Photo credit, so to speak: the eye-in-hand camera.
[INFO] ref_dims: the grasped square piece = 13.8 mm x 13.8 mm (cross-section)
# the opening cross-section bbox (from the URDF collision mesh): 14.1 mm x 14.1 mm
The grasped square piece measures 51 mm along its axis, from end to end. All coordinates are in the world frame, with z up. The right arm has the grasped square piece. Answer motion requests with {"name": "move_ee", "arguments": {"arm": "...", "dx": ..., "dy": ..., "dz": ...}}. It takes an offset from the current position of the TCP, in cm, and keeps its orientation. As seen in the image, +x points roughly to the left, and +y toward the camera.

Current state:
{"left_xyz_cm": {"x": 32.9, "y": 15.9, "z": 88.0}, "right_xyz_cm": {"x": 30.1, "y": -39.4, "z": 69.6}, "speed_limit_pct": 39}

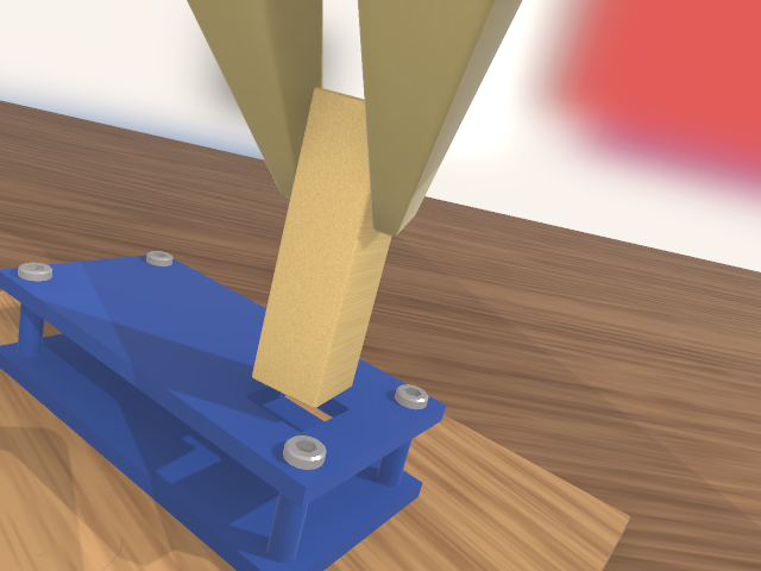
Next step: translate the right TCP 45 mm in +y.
{"name": "move_ee", "arguments": {"arm": "right", "dx": 0.0, "dy": 4.5, "dz": 0.0}}

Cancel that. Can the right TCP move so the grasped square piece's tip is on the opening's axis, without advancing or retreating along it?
{"name": "move_ee", "arguments": {"arm": "right", "dx": 0.0, "dy": 0.0, "dz": 0.0}}
